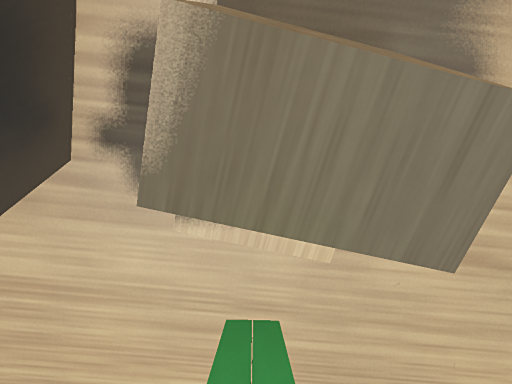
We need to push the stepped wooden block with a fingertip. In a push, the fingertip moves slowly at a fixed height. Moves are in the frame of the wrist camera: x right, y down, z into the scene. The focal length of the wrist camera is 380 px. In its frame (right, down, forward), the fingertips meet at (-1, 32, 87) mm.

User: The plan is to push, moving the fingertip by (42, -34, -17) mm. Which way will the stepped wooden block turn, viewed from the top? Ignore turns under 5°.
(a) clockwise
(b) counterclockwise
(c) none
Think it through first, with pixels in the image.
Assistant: The push goes from (252, 330) to (476, 181).
In the image, it goes mostly right.
The center of mass is at (295, 127). Projected to the push's height, it's at (309, 172).
The push's line passes below the center of mass.
Pushing right, below the center of mass, turns it counterclockwise.
Answer: b

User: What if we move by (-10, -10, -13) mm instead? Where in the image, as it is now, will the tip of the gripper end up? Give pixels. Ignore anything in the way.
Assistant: (202, 304)
